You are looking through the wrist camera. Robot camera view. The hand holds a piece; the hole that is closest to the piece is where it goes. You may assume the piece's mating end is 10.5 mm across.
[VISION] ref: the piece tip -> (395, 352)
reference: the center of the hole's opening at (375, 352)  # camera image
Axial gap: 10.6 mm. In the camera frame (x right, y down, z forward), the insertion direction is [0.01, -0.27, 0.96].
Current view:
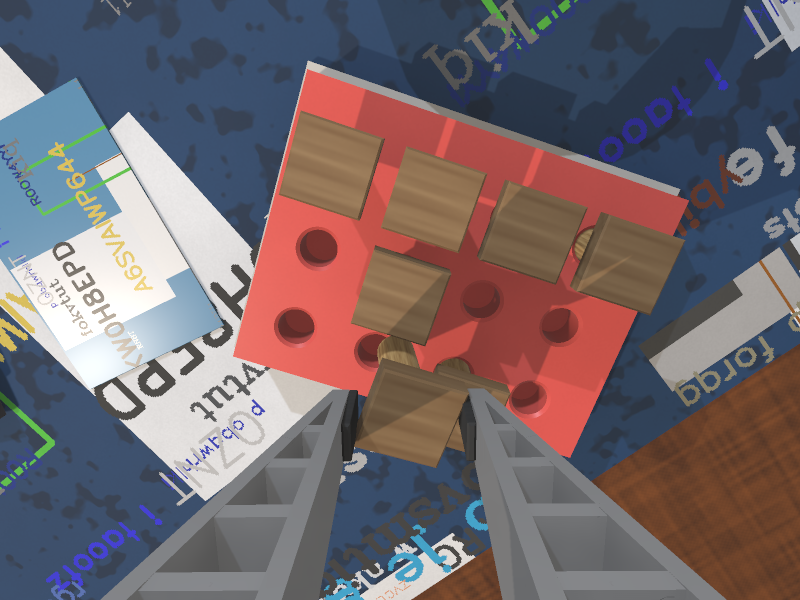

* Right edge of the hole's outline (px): (393, 354)
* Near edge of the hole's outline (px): (377, 335)
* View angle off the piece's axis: 24 degrees
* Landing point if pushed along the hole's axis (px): (396, 339)
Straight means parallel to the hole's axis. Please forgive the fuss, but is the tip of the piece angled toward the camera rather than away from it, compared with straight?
Yes
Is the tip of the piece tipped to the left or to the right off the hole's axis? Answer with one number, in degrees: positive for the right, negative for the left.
-6
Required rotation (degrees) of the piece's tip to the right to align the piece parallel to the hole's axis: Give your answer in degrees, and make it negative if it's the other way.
6
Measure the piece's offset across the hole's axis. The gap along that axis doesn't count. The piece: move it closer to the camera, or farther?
Farther
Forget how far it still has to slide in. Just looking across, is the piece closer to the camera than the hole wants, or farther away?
closer
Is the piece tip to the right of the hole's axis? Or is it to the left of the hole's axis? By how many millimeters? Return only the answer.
5.9 mm right
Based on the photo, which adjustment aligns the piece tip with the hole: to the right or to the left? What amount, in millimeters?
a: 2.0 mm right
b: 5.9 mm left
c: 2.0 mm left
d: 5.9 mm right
b
